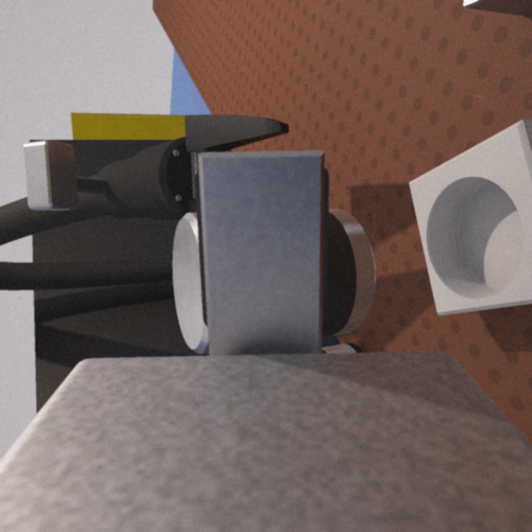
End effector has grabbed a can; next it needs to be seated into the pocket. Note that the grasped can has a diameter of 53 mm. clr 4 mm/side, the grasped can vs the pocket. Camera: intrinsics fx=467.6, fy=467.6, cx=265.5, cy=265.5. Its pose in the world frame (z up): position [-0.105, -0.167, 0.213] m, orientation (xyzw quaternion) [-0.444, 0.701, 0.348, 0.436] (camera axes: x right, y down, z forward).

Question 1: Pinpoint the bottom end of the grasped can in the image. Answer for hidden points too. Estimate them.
(341, 271)

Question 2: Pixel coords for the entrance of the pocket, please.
(469, 238)

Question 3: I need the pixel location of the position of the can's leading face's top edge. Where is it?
(336, 214)

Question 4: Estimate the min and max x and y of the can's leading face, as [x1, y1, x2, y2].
[314, 214, 375, 327]

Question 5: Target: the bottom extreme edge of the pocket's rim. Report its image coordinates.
(476, 299)

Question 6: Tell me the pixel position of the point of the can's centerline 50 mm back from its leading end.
(232, 280)

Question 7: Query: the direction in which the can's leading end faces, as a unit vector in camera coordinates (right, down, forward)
[0.92, -0.07, 0.39]

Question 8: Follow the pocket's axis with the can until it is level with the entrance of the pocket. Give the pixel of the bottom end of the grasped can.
(474, 254)

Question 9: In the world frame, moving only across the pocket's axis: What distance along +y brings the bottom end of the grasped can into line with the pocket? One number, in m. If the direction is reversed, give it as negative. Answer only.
-0.0006

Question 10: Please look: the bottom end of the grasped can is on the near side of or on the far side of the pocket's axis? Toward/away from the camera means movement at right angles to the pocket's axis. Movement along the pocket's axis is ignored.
near side

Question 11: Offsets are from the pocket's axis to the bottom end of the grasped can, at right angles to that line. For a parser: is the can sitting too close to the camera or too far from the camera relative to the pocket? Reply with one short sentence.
It is too close to the camera.

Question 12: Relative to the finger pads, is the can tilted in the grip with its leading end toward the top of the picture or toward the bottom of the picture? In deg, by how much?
down, 3.2 degrees

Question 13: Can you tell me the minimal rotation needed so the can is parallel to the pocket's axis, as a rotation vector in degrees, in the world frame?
[-1, -2, 0]

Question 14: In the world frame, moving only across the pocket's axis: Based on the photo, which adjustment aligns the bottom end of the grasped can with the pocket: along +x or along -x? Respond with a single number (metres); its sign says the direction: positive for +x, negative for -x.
0.0085

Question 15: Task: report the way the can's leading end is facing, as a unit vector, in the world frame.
[-0.03, 0.02, -1.00]

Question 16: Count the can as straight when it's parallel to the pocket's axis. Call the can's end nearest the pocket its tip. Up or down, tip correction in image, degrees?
Up 1.9°

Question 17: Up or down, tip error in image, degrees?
Down 1.9°

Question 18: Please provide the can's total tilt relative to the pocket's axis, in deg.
2.1 degrees
